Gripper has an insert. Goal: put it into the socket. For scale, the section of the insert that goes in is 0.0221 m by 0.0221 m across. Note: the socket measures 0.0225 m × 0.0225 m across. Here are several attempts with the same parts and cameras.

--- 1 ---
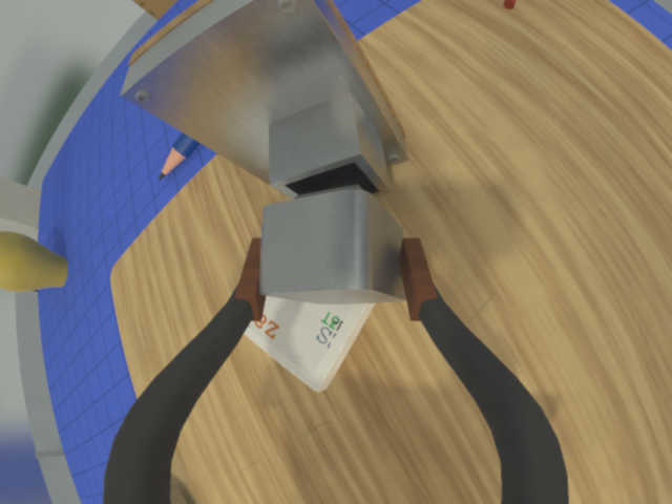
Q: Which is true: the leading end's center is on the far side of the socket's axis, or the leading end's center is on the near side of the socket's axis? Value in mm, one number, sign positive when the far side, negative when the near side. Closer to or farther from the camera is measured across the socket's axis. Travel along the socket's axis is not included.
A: +2.5

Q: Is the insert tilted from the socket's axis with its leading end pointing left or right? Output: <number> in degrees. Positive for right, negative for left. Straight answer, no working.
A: +6.1

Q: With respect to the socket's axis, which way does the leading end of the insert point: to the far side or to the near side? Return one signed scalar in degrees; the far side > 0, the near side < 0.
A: -2.2

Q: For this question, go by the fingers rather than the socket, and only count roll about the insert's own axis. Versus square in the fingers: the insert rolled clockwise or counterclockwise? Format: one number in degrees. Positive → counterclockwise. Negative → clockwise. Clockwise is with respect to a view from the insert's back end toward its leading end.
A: +24.7

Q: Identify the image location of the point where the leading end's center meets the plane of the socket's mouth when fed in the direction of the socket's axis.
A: x=338, y=191

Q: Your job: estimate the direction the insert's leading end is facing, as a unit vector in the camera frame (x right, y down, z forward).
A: [0.00, -0.97, 0.22]

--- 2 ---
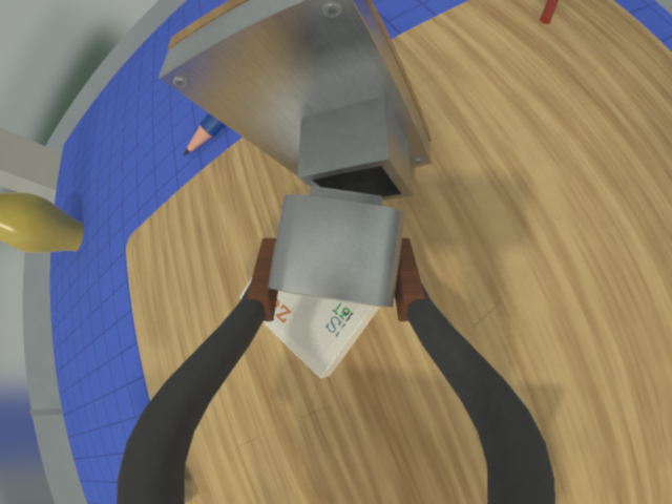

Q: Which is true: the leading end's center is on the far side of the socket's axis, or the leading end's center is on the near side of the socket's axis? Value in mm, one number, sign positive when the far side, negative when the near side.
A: -3.0

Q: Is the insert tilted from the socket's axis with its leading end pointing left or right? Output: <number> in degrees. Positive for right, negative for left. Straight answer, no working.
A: +8.9

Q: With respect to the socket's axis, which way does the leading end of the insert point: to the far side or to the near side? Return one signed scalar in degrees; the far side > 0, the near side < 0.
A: -3.8

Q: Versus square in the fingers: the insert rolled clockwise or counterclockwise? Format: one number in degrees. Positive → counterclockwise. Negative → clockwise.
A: +0.3

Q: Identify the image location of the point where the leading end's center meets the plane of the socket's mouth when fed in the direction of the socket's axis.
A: x=346, y=183

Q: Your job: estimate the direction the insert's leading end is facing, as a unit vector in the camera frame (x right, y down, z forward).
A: [0.15, -0.98, 0.15]
